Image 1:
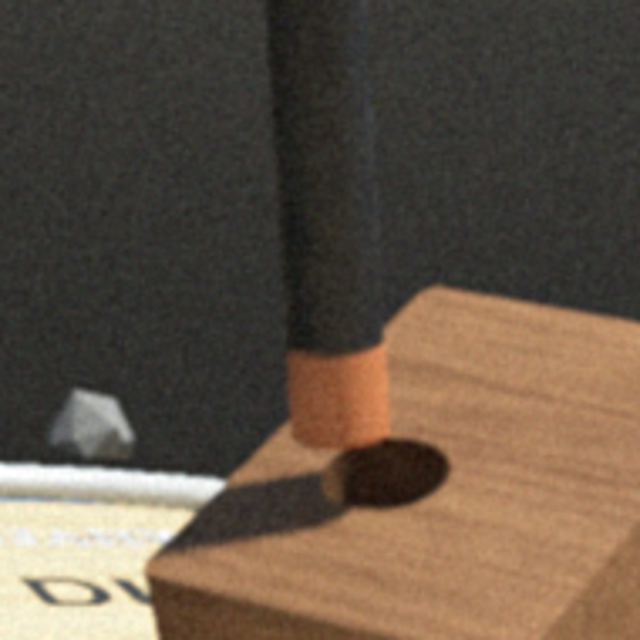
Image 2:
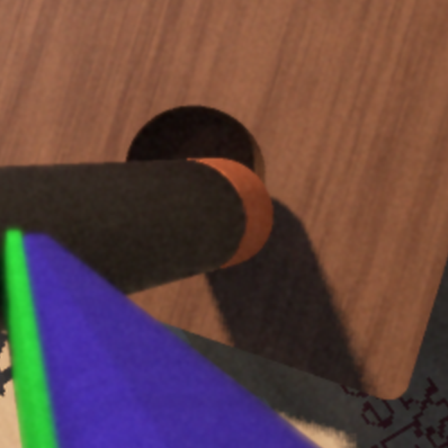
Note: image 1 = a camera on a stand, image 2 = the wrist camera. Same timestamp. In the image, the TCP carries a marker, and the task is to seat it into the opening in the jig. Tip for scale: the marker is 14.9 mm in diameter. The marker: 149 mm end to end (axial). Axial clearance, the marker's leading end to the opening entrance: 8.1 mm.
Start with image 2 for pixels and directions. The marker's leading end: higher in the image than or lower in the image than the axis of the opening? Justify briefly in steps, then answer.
Leading end at [220, 211], opening at [194, 173]
Gap along the axis ≈ 8.1 mm
Pushed straight in, it lands at [217, 208]
Its miss has a component of 35.4 px toward the bottom of the picture
Scale that way ≈ 6.84 px/mm
Offset = 35.4 / 6.84 = 5.2 mm
So: Lower

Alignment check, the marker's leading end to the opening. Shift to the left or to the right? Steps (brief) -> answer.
Leading end at [220, 211], opening at [194, 173]
Gap along the axis ≈ 8.1 mm
Pushed straight in, it lands at [217, 208]
Its miss has a component of 22.5 px to the right
Scale that way ≈ 7.07 px/mm
Offset = 22.5 / 7.07 = 3.2 mm
So: Left

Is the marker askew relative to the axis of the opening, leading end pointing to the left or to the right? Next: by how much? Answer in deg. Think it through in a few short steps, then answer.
Leading end at [220, 211]
50 mm back along its center line: [83, 233]
If it were straight, that would be at [246, 234]
The difference has a component of 162.2 px to the left
At about 9.92 px/mm, that's 162.2 / 9.92 = 16.4 mm
Its back end leans asin(16.4 / 50) = 19° that way, so its leading end points to the right
So: 19° right
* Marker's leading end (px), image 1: [340, 439]
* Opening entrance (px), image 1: [385, 473]
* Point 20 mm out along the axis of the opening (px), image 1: [368, 361]
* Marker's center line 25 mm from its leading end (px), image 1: [331, 277]
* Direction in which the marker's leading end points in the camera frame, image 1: [0.07, 0.99, 0.14]
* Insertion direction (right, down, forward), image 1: [0.16, 0.88, 0.44]
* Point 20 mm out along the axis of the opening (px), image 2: [198, 175]
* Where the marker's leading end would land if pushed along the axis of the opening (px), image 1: [347, 484]

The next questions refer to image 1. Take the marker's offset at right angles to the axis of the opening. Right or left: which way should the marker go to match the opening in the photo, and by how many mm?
Right, 5.9 mm

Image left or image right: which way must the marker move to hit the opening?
Image right

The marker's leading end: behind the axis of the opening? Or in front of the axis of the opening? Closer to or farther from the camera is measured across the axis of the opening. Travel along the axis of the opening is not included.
In front

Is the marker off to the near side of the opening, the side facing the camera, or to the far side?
near
